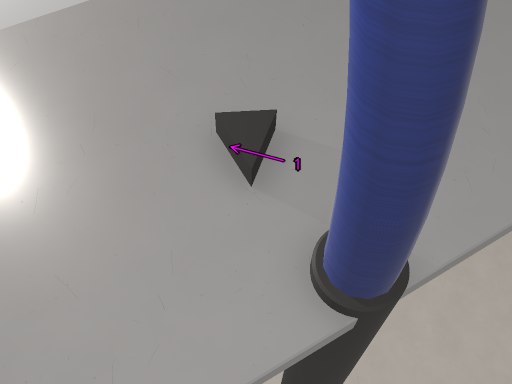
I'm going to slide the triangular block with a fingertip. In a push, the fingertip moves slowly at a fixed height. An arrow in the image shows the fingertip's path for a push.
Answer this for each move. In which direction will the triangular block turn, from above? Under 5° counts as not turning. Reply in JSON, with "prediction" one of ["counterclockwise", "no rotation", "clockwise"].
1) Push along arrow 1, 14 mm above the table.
{"prediction": "clockwise"}
